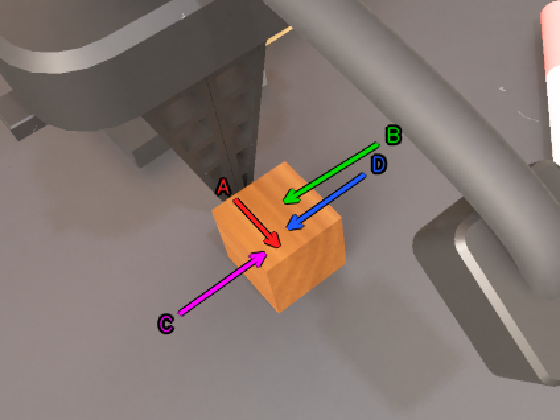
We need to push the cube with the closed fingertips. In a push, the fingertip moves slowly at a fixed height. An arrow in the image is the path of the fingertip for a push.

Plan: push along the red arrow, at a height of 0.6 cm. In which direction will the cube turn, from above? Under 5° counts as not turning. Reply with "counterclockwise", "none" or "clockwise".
none
